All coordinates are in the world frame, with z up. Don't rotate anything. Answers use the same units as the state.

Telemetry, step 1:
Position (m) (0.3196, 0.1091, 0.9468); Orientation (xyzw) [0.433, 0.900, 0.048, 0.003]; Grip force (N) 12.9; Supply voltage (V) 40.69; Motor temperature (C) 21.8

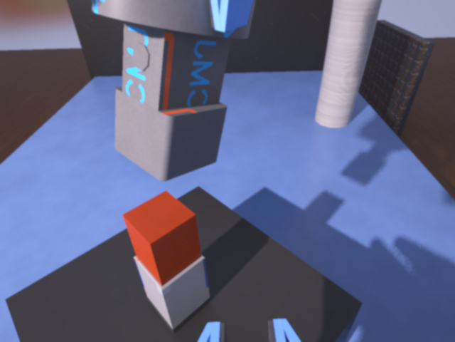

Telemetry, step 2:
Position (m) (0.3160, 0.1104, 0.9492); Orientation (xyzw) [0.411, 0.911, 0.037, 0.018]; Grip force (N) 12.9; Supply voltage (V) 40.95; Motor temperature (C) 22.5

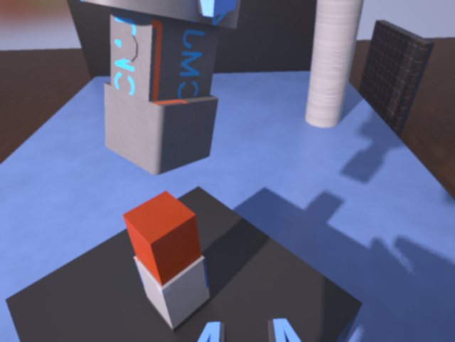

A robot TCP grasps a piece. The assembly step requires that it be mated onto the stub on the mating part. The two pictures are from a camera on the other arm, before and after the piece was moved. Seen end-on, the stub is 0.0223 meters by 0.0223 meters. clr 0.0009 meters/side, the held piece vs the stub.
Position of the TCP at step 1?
(0.3196, 0.1091, 0.9468)
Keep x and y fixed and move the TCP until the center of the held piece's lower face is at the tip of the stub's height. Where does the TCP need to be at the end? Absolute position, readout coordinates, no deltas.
(0.3160, 0.1104, 0.9184)
